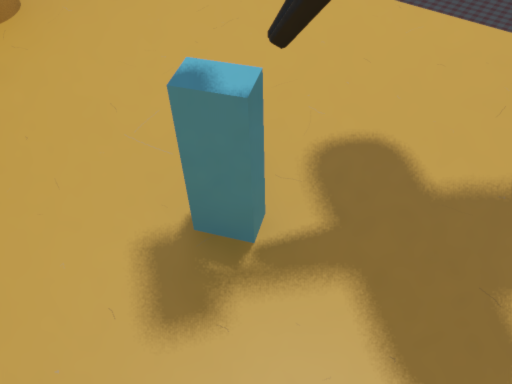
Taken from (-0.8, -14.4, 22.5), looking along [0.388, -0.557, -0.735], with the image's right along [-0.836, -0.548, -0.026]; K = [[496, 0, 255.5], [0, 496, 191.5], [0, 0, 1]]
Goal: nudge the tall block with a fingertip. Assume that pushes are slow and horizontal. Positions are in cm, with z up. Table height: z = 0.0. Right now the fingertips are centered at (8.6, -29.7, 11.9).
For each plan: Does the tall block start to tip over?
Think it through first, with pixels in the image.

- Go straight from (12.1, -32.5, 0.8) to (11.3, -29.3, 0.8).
Center of mass: (223, 159)
Path: (250, 165) to (232, 203)
The push is 0.8 cm up, and the edge of the base is 1.1 cm past the center of mass.
Tipping takes table friction over about 1.4, and most tables have less.
Answer: No.
